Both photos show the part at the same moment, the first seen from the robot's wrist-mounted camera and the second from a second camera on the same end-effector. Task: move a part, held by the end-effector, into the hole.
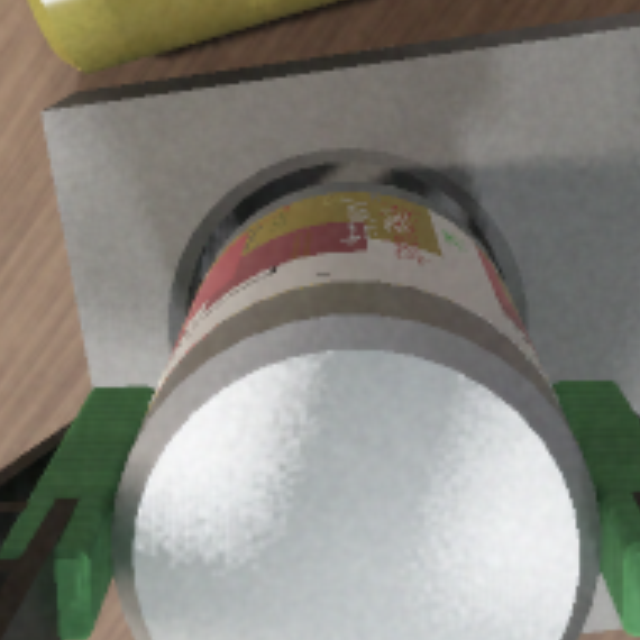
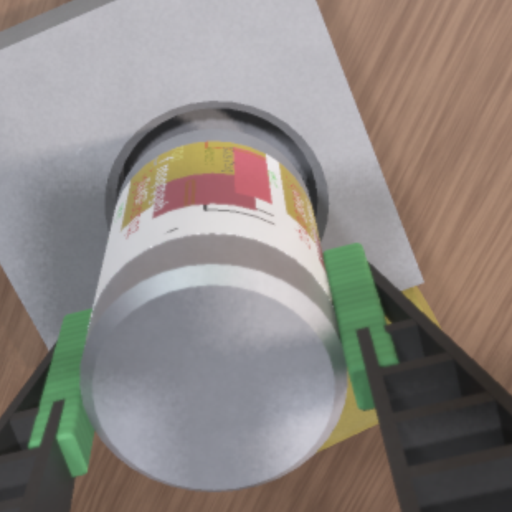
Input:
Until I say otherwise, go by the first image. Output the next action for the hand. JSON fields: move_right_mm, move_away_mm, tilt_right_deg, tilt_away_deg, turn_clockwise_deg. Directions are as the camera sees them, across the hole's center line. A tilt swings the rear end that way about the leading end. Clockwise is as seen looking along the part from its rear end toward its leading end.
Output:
{"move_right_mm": -0.6, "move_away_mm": 0.2, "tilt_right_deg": 0, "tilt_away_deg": 0, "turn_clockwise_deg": 0}
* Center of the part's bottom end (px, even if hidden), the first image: [352, 333]
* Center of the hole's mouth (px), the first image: [347, 326]
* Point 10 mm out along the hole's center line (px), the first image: [348, 351]
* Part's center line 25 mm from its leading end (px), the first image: [353, 407]
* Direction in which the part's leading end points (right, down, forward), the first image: [0.01, -0.19, 0.98]
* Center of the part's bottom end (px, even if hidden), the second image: [213, 217]
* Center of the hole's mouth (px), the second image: [216, 208]
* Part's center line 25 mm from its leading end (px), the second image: [213, 279]
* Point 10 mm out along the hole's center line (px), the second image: [216, 230]
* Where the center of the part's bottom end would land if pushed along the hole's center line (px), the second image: [213, 209]
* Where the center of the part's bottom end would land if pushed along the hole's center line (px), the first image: [352, 324]
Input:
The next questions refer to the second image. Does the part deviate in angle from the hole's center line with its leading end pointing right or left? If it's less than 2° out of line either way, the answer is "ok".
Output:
ok
